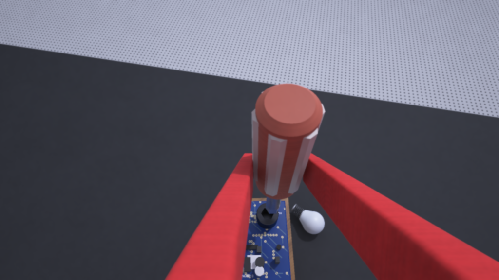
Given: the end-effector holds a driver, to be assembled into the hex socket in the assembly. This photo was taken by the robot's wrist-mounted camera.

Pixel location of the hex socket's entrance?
(267, 213)
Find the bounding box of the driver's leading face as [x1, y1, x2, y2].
[266, 203, 277, 213]
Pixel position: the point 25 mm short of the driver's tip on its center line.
(274, 194)
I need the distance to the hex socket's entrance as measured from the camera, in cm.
21.1 cm
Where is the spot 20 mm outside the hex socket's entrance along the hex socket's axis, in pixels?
(269, 204)
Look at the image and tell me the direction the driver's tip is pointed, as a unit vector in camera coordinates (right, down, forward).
[0.02, 0.53, 0.85]
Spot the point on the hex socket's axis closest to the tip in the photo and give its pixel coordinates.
(268, 206)
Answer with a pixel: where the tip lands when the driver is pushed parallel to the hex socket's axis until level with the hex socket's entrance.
(270, 215)
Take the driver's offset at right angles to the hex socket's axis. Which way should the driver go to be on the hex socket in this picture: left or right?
left
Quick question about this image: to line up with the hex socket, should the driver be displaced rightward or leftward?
It should be displaced leftward.
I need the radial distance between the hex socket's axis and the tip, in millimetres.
2.8
